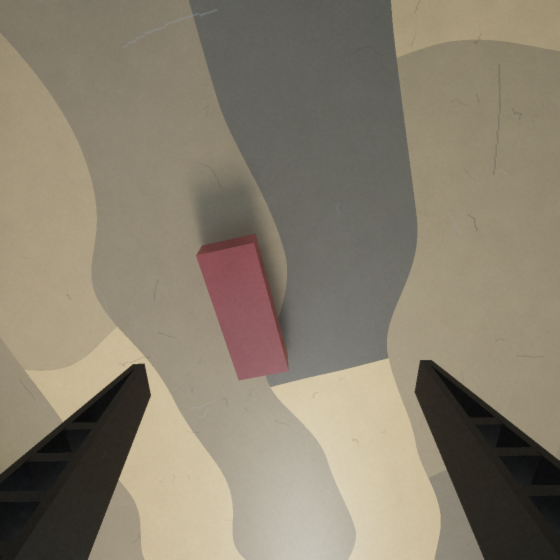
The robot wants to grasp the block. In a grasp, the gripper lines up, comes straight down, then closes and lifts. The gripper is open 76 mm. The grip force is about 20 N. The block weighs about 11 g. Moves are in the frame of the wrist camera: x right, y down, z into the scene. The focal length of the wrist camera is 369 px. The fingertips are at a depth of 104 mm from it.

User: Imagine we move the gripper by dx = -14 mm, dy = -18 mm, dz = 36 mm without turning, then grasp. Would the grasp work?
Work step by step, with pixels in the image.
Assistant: Open fingertips: [146, 306] and [345, 303]
Their height above the table: 6 mm
Way in: clear.
The fingers overlap it by 5 mm from their tips.
Width at the pads: 23 mm
Once gripped, the pads press on it head-on.
Weight: about 11 g
Center of mass: [246, 310], 3 mm horizontally from the middle of where it's gripped
The pads can hold that.
Answer: Yes

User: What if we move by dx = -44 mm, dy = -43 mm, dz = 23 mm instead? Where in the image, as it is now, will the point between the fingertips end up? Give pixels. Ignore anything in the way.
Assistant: [155, 236]

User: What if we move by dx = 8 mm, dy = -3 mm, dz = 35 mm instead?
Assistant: [301, 346]

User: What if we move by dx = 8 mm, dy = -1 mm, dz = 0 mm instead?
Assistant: [310, 374]

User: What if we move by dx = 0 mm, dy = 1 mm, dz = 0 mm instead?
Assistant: [280, 383]

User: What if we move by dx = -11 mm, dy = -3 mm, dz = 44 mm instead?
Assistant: [253, 340]

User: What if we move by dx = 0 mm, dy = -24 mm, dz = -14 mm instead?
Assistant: [282, 293]

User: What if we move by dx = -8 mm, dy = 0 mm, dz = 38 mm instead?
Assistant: [262, 351]

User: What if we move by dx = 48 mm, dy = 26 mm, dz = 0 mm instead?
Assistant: [451, 471]
